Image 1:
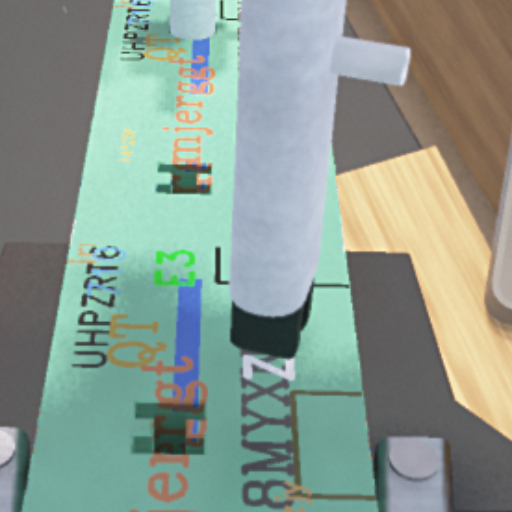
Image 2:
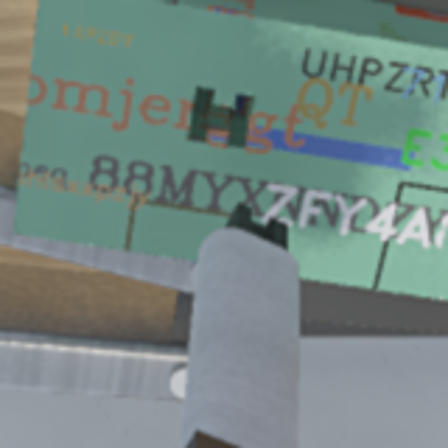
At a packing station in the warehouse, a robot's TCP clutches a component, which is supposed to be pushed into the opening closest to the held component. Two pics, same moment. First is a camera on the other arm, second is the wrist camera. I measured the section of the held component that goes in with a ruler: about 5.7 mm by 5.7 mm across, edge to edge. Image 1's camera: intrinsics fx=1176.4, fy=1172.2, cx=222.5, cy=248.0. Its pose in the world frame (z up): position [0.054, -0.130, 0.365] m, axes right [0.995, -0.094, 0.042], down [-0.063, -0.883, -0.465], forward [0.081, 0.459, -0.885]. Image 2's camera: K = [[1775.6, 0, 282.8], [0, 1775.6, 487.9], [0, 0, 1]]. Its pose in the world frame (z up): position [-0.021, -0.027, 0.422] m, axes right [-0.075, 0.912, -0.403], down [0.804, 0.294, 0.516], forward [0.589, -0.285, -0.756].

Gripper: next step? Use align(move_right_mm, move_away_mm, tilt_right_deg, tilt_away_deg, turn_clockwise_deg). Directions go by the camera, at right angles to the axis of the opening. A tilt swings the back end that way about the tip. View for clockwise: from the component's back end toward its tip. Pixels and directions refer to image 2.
align(-3.3, -9.1, 2, 0, -16)
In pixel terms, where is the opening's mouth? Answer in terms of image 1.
(169, 426)
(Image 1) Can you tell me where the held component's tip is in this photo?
(270, 336)
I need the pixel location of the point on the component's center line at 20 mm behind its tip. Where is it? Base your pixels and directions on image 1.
(284, 144)
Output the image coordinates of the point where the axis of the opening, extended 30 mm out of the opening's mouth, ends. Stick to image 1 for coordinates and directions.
(170, 129)
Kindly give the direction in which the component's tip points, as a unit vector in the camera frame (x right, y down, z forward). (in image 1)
[-0.03, 0.78, 0.63]
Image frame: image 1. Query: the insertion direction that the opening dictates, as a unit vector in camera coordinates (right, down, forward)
[-0.03, 0.79, 0.61]
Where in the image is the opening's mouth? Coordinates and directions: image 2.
(220, 119)
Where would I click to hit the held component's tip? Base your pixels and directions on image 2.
(251, 229)
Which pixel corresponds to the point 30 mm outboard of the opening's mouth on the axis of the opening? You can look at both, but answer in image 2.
(217, 271)
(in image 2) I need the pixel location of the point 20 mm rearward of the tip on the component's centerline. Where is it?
(245, 334)
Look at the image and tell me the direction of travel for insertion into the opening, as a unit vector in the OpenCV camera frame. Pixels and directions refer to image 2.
[-0.02, -0.62, 0.79]
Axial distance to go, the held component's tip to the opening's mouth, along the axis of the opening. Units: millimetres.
6.5 mm
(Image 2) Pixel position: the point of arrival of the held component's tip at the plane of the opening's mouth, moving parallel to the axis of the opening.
(251, 198)
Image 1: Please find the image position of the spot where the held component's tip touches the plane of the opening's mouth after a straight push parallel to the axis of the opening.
(266, 390)
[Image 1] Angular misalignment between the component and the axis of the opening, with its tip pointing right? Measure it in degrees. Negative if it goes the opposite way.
0.0
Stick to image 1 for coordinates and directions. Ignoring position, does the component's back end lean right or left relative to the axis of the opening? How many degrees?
0.0°
